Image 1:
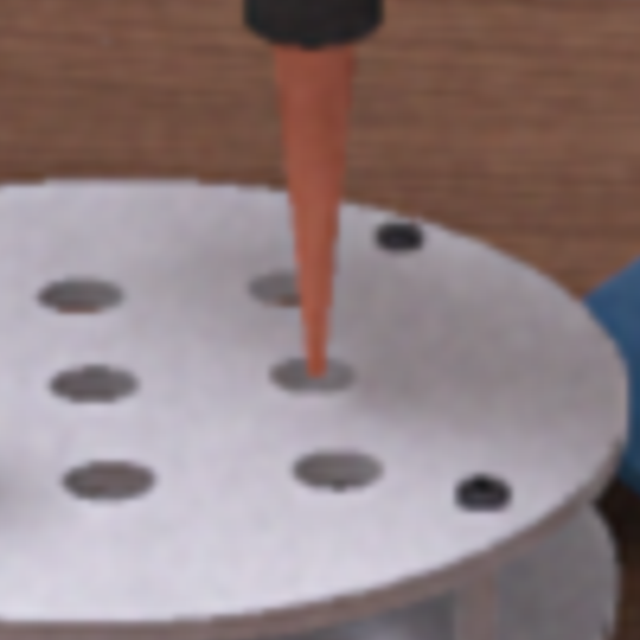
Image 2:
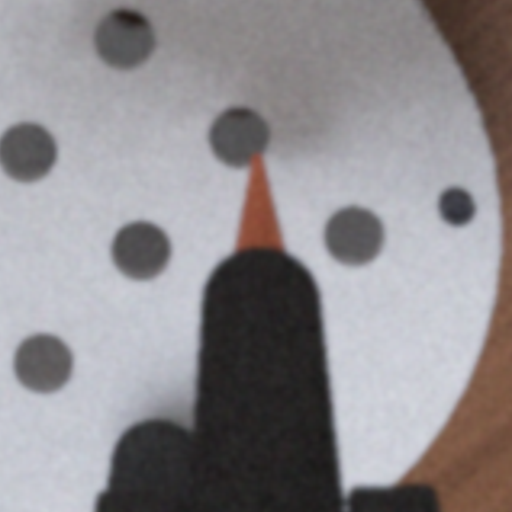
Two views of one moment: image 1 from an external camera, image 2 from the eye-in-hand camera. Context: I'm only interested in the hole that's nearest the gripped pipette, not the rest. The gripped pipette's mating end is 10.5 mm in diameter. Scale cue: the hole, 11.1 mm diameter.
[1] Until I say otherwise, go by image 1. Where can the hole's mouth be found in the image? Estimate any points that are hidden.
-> [312, 375]
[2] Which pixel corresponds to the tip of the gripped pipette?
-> [316, 373]
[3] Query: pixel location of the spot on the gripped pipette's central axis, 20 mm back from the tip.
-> [315, 226]
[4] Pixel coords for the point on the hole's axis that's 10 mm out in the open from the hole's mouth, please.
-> [315, 301]
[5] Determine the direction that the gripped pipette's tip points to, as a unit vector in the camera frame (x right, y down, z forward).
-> [-0.05, 0.95, 0.31]
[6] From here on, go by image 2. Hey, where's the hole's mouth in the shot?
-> [239, 137]
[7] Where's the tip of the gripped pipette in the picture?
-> [257, 159]
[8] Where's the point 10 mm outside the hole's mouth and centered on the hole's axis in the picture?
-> [239, 158]
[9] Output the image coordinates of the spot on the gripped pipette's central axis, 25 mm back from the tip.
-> [259, 227]
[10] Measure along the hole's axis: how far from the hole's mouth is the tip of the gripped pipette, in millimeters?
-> 2 mm
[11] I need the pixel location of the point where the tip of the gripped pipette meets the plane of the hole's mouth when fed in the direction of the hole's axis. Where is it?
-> [257, 154]
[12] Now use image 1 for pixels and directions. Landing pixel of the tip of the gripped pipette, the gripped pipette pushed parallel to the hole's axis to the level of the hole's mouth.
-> [315, 390]
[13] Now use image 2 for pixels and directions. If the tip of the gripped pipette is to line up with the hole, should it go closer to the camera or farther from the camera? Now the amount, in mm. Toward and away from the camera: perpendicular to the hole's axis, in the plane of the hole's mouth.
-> 3 mm closer
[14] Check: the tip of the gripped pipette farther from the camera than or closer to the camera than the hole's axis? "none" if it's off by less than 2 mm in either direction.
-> farther
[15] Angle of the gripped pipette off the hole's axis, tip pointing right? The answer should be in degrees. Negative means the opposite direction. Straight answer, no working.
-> 0
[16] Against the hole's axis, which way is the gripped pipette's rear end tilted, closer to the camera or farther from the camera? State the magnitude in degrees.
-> 3° farther
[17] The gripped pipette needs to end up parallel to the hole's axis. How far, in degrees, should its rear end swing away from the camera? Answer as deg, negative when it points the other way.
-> -3
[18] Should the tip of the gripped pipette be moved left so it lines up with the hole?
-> yes
